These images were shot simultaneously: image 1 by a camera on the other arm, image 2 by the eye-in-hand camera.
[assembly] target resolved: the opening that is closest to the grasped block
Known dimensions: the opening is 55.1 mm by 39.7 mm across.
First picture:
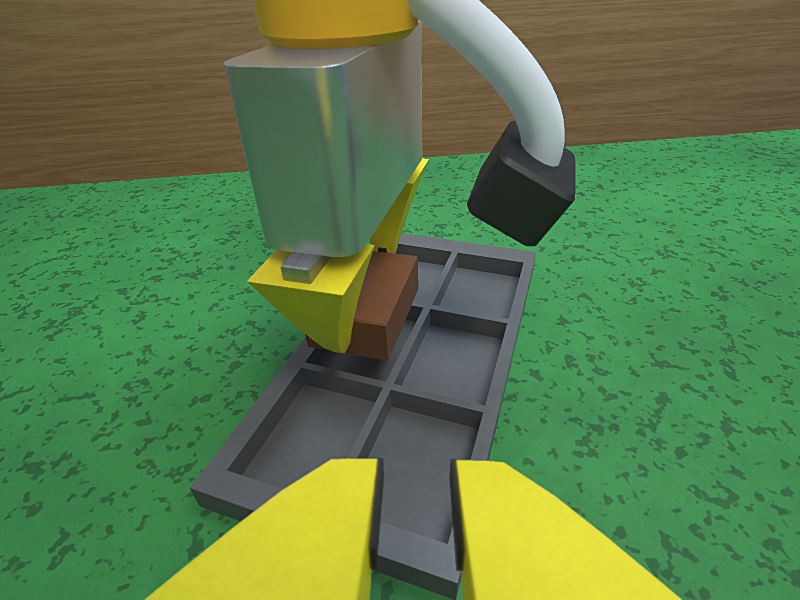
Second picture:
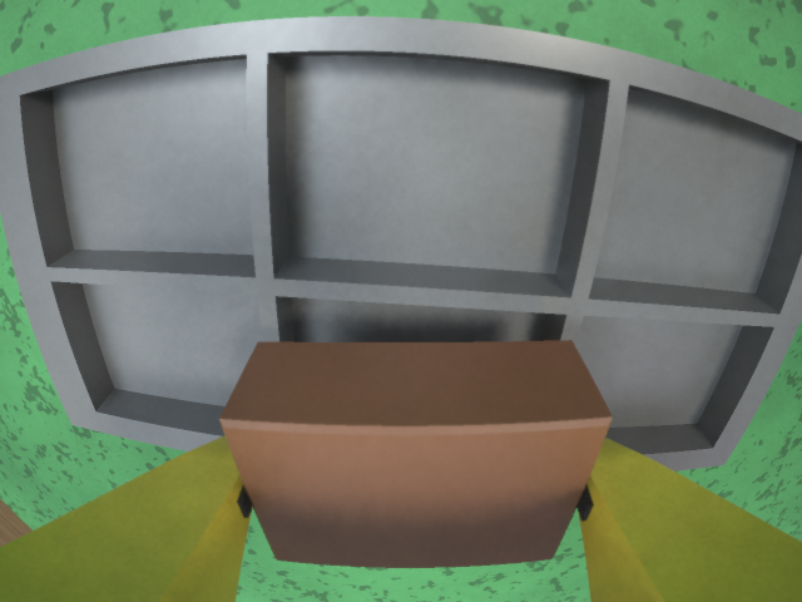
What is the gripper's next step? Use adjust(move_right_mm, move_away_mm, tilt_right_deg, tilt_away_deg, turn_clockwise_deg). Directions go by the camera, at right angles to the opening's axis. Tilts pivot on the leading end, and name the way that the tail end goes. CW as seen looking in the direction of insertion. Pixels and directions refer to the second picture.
adjust(0.0, 0.3, -1, 0, 4)
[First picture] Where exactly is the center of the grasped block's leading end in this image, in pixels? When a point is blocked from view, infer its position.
[367, 317]
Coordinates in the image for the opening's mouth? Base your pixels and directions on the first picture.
[368, 333]
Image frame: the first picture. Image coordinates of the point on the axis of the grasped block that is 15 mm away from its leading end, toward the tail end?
[364, 291]
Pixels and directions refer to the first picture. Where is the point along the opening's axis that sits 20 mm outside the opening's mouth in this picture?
[364, 300]
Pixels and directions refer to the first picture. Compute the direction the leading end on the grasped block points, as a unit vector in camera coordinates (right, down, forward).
[0.04, 0.79, 0.61]
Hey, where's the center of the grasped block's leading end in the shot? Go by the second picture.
[415, 423]
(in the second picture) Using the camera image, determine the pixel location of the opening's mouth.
[415, 390]
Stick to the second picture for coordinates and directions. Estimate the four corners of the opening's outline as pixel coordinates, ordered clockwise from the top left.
[275, 296], [567, 314], [523, 458], [292, 445]
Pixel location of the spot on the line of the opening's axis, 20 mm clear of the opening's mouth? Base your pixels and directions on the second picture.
[414, 464]
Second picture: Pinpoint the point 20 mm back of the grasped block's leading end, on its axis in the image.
[415, 511]
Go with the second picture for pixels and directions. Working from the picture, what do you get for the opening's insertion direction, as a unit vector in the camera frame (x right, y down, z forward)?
[0.03, -0.46, 0.89]
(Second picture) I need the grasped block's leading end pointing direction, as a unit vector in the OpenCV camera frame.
[0.02, -0.46, 0.89]
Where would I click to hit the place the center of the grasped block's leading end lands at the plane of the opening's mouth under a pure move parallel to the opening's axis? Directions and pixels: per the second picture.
[415, 389]
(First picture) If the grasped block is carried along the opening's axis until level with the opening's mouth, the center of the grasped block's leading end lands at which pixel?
[368, 333]
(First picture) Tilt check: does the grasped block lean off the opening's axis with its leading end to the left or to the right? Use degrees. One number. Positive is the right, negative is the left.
1
